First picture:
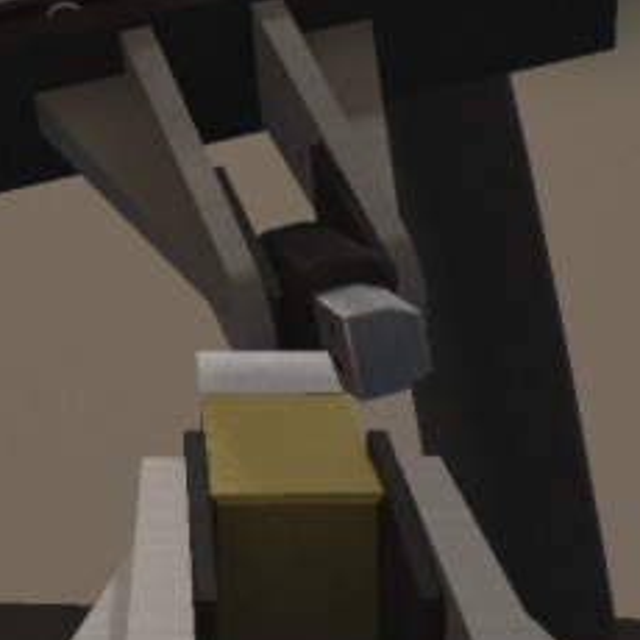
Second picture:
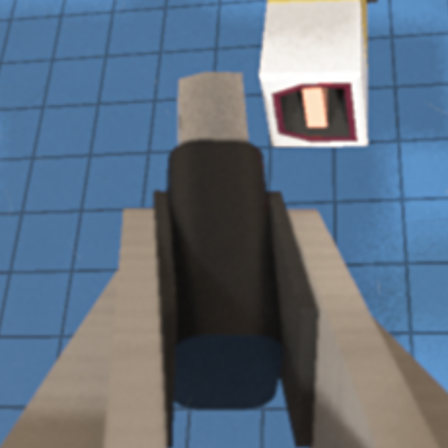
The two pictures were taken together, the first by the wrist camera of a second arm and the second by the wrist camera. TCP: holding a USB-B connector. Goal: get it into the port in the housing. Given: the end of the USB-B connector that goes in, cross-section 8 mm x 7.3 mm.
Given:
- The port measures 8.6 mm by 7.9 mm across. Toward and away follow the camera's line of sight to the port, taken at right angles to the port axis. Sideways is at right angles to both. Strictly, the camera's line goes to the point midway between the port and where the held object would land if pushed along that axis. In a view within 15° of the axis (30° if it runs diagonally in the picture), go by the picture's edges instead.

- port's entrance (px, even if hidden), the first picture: (261, 418)
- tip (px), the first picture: (390, 351)
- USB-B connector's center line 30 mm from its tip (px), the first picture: (308, 289)
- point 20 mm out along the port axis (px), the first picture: (248, 358)
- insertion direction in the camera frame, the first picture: [0.02, 0.04, -1.00]
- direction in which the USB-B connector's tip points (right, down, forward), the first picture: [0.18, 0.01, -0.98]
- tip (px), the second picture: (208, 94)
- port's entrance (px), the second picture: (314, 113)
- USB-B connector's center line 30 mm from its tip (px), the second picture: (222, 326)
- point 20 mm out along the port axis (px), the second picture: (307, 254)
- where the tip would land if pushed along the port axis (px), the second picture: (210, 82)
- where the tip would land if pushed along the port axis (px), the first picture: (393, 357)

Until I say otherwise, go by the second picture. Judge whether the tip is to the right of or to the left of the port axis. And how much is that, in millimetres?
left, 13 mm

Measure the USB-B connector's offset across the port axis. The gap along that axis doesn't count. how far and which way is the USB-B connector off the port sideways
13 mm left

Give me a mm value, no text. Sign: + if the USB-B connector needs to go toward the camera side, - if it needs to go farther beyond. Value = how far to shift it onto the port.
-3

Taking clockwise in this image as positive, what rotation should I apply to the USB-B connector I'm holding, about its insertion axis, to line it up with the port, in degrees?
-12°

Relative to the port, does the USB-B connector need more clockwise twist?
No.

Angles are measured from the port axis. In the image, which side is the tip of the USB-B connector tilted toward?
Left

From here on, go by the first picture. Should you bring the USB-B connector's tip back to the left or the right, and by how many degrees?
The left, 9°

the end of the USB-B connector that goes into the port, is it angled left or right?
right

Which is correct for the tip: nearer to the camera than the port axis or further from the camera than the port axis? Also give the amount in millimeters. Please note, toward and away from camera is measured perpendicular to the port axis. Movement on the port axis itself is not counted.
nearer, 1 mm

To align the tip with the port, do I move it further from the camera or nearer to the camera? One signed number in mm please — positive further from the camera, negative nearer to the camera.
1
